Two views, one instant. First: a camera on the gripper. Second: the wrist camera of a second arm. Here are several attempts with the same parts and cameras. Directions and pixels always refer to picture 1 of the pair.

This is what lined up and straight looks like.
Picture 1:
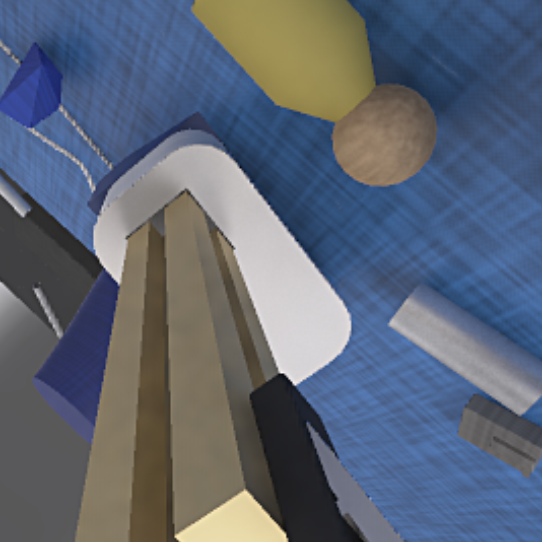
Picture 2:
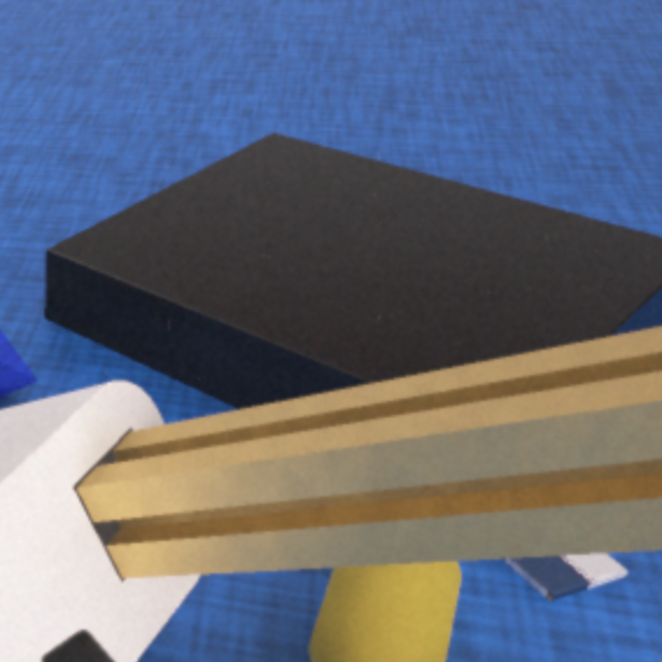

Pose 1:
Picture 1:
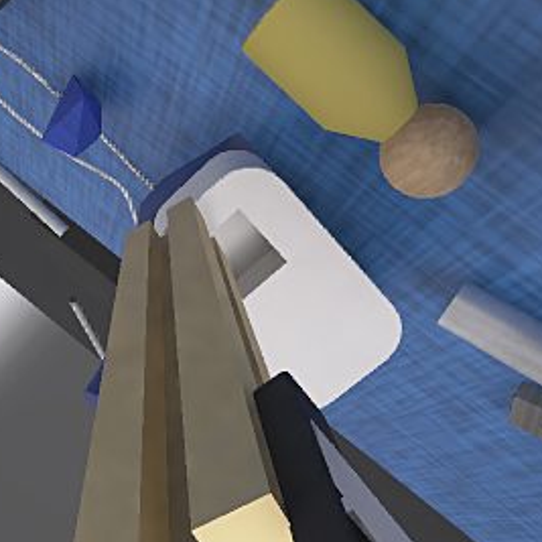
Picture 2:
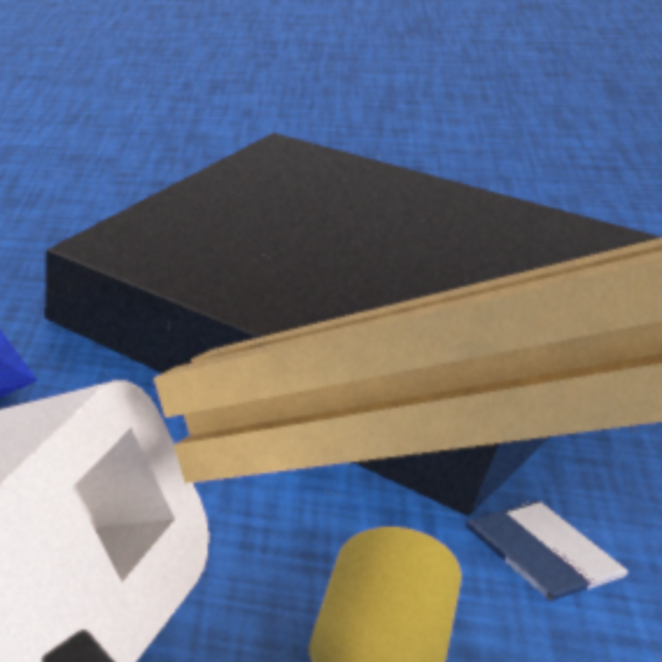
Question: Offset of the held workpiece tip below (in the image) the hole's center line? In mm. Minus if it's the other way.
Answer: -6.7
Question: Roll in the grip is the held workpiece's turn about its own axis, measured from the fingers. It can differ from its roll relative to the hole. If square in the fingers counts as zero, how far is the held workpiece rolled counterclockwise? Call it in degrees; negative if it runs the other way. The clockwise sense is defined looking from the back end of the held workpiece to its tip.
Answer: -9
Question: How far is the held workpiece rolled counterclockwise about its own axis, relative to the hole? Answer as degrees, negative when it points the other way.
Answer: -13
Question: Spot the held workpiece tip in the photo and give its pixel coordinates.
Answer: [176, 246]
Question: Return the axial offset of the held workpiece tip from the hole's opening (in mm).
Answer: 10.5

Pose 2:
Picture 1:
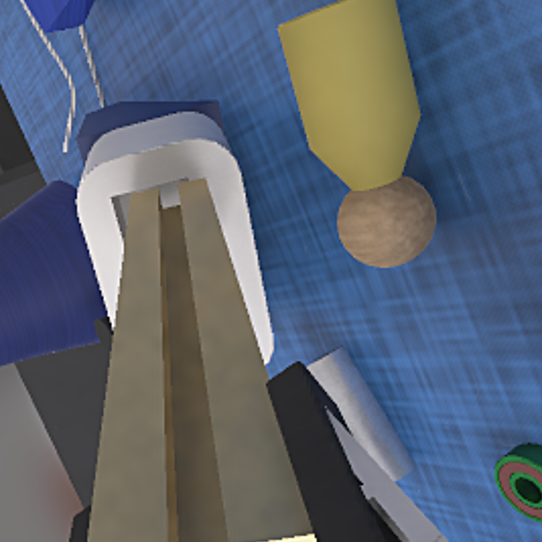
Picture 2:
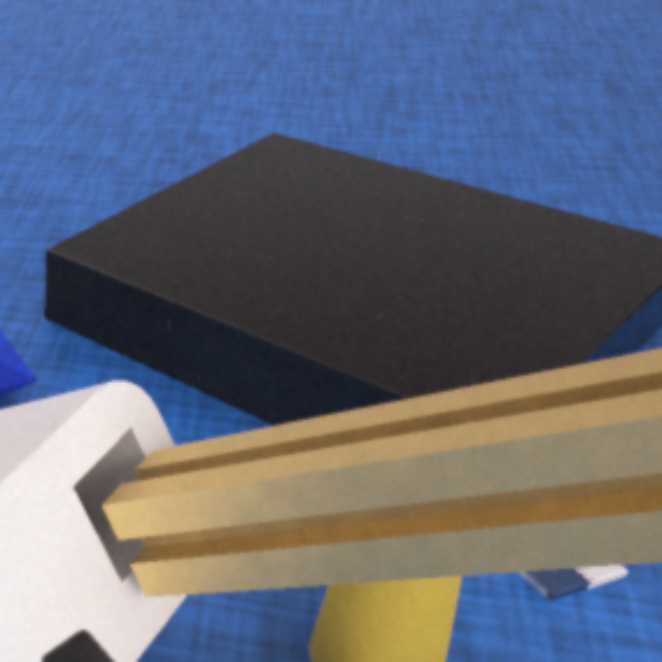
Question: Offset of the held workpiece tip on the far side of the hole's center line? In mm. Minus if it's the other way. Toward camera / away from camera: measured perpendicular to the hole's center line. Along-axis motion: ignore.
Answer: -1.0
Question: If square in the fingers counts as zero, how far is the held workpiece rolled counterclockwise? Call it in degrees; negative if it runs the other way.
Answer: -27
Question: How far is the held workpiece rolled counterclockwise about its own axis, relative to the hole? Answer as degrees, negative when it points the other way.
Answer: -2
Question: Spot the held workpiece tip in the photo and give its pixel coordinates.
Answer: [175, 222]
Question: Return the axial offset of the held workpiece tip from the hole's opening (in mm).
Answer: 2.7

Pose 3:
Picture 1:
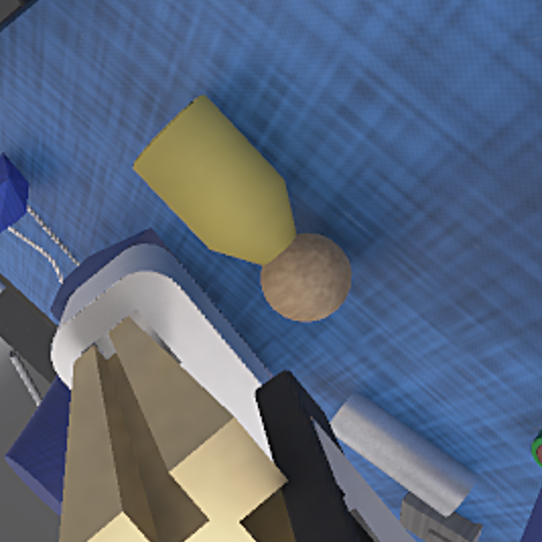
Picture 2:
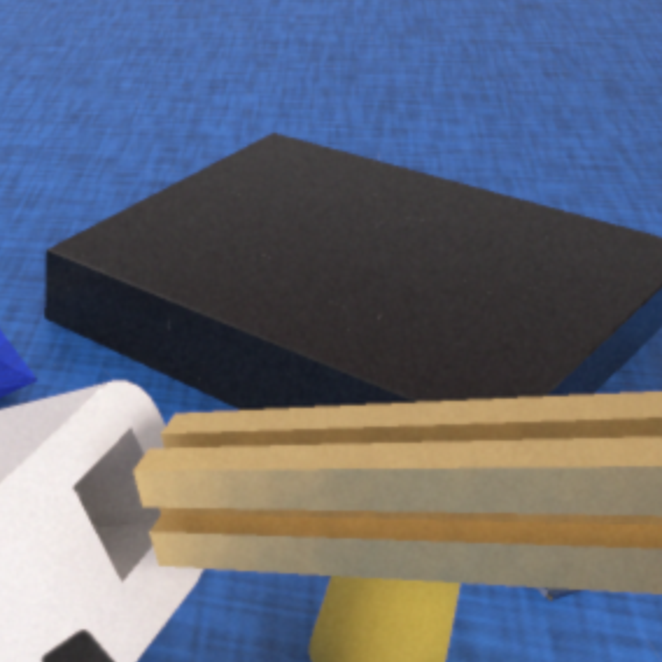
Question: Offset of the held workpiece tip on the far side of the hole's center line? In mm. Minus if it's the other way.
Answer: -0.7
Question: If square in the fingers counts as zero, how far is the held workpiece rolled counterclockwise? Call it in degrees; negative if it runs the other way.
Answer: 1
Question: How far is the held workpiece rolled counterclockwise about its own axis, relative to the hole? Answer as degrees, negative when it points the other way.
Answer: 0
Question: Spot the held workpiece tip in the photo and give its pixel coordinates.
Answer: [123, 365]
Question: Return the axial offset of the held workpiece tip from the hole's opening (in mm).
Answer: 8.6

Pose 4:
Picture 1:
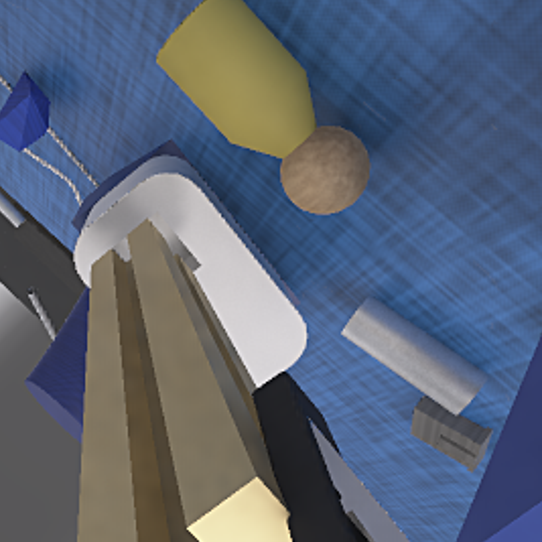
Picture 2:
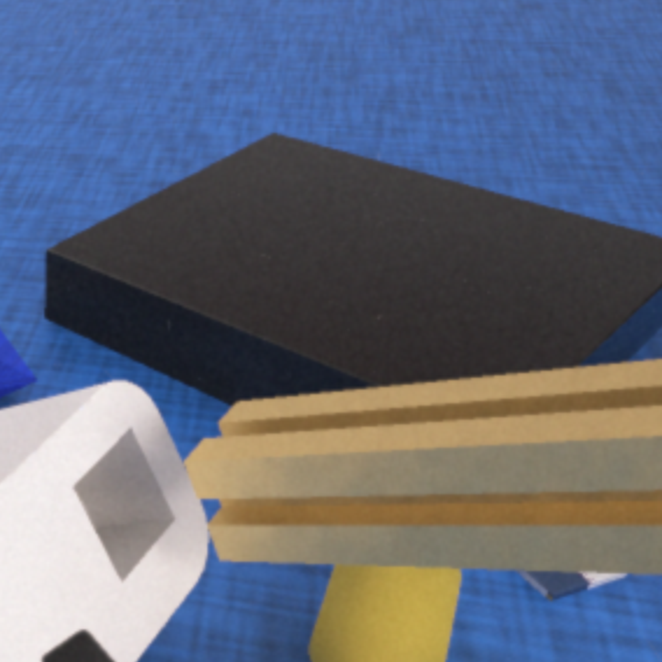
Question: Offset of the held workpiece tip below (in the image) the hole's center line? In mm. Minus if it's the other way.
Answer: -3.0
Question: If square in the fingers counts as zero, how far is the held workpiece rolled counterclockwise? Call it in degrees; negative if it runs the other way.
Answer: 0
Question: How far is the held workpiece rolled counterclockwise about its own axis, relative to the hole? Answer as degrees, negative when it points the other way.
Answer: 0
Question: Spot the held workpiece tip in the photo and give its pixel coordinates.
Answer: [142, 269]
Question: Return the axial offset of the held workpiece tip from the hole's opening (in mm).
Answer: 19.9
